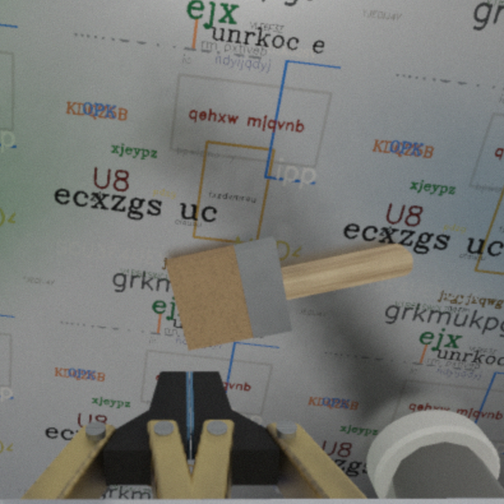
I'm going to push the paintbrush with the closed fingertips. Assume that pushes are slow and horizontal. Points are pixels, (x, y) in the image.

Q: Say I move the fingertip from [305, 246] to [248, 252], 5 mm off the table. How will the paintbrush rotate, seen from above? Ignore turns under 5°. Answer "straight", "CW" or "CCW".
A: CCW
